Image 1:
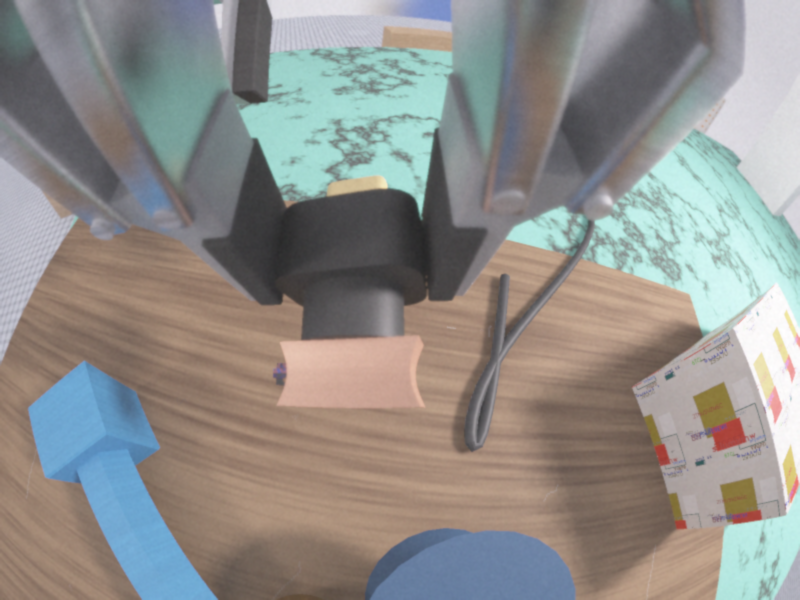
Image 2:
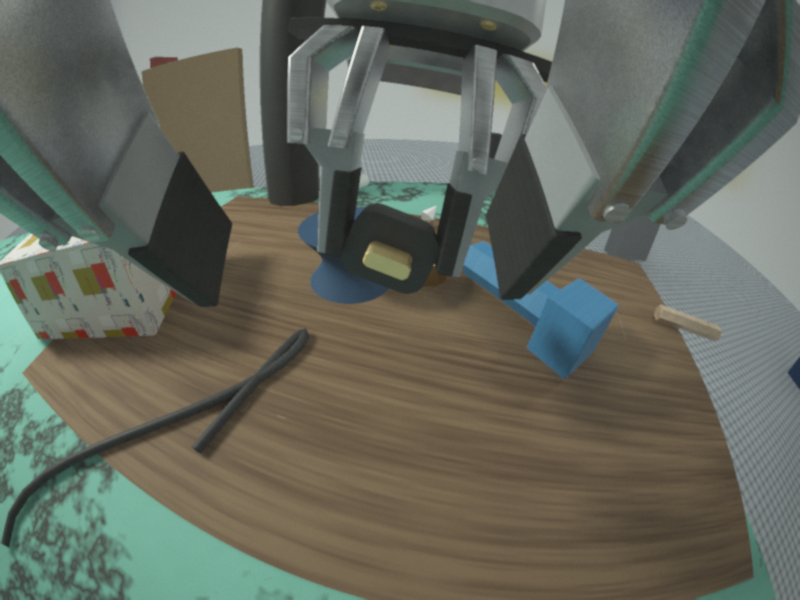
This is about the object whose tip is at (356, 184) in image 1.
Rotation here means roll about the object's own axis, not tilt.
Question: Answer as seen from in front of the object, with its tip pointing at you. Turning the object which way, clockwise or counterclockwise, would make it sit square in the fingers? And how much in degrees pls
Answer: counterclockwise, 12°
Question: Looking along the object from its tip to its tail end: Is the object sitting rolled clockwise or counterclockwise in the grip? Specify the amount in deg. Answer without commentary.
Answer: clockwise, 12°
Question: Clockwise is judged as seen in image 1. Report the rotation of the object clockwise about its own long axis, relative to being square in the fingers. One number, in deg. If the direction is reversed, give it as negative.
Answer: -12
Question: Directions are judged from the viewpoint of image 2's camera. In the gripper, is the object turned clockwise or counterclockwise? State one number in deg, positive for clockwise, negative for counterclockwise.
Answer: +12
